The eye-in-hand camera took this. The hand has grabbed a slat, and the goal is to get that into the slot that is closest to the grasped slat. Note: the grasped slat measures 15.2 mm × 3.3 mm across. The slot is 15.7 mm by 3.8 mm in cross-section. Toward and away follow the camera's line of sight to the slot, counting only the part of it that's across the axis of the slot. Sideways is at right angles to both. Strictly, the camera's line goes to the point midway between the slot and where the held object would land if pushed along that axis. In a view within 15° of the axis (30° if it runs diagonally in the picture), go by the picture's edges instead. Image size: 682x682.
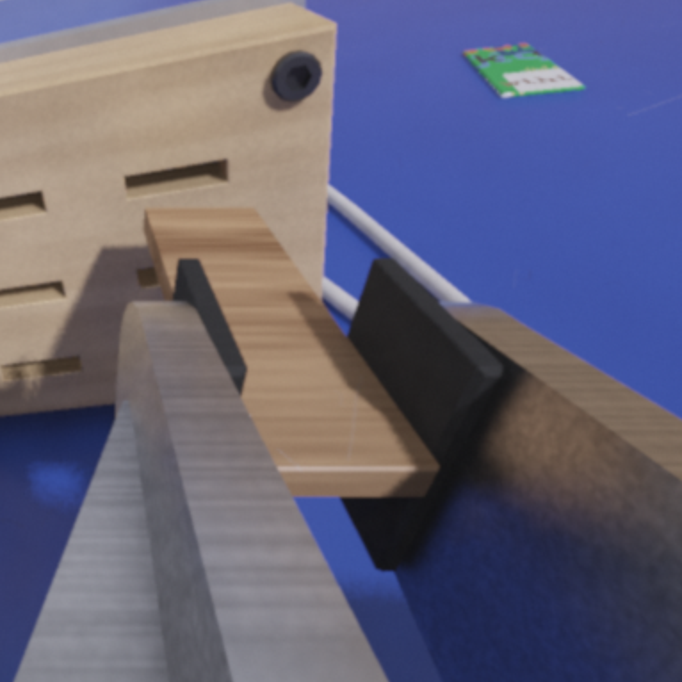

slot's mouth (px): (175, 180)
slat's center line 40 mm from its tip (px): (296, 415)
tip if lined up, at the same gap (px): (184, 208)
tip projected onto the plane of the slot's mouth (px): (187, 187)
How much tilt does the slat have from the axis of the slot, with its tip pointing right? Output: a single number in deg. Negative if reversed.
-3
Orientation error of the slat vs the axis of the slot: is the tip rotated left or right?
left
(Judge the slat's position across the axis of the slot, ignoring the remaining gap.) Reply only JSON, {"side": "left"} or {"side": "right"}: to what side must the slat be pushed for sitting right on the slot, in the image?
{"side": "left"}
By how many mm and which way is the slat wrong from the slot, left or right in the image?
1 mm right
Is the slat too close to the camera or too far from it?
Too far
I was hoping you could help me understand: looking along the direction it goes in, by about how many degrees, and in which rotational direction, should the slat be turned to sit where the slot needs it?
12° counterclockwise
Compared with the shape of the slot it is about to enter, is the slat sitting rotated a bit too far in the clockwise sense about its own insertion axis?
Yes
